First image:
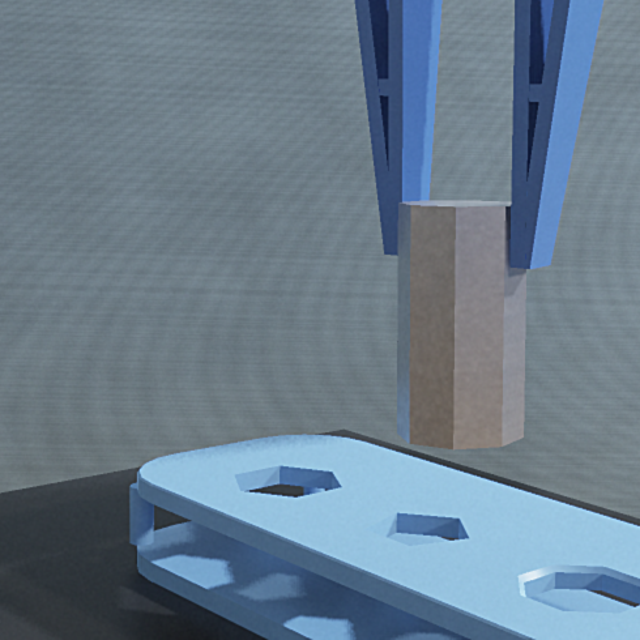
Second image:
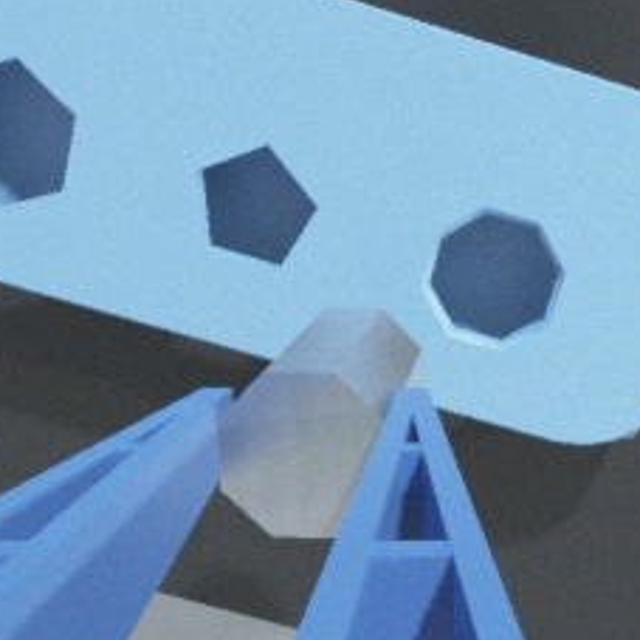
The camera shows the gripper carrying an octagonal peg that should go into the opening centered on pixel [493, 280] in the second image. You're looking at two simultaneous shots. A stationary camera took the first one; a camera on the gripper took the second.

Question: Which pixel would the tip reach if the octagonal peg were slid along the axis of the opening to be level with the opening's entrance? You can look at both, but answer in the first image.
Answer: [454, 580]
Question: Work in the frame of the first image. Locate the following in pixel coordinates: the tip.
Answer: [460, 435]
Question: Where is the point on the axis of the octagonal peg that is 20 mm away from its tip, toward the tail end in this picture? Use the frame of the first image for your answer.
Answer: [461, 316]
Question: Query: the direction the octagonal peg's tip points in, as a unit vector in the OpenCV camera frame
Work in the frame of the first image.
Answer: [-0.01, 0.99, 0.11]
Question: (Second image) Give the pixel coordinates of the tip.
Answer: [355, 374]
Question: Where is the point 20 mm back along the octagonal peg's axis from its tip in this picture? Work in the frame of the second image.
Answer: [331, 412]
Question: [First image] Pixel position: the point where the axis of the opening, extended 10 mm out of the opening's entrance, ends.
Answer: [587, 530]
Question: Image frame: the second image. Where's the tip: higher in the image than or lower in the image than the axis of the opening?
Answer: Lower
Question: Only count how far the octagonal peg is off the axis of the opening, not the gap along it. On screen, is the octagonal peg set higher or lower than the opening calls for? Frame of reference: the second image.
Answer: lower
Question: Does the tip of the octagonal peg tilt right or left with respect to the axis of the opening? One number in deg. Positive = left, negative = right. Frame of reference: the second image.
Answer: -2
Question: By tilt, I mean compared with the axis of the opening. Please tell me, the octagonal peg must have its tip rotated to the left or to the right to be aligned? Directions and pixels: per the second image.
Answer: To the left.
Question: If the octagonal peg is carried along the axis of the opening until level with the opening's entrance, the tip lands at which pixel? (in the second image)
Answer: [373, 336]
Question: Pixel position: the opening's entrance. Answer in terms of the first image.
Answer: [584, 587]
